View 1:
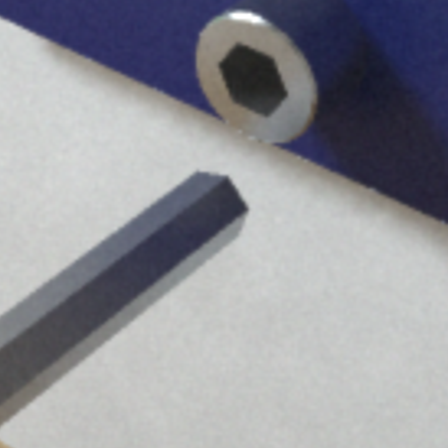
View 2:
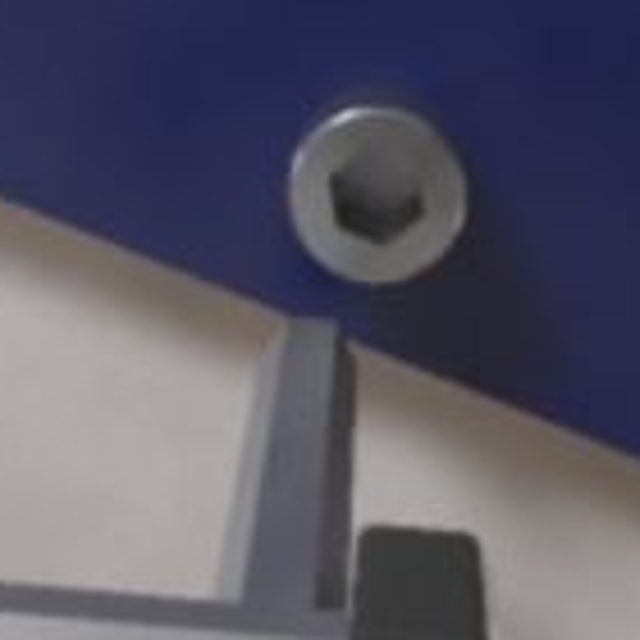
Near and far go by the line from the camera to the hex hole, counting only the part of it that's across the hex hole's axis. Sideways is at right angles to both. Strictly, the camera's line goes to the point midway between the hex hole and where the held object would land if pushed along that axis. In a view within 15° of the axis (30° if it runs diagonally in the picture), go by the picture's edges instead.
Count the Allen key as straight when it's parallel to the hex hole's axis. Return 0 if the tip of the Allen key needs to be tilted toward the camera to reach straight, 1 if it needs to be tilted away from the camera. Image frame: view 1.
0

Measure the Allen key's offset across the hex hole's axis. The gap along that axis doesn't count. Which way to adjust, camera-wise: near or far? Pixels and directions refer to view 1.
Near.

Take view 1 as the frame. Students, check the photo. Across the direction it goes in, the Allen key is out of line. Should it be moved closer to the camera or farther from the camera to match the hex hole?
Closer

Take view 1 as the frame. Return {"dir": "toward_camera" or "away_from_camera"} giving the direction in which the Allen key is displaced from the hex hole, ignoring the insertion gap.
{"dir": "away_from_camera"}

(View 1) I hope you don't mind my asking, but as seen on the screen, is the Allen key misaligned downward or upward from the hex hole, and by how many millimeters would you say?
Downward, 8.7 mm

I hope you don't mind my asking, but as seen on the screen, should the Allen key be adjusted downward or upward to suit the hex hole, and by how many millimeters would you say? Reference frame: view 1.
Upward, 8.7 mm

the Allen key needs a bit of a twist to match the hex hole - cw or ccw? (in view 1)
cw

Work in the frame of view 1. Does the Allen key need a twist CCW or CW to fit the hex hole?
It needs an 18° twist CW.
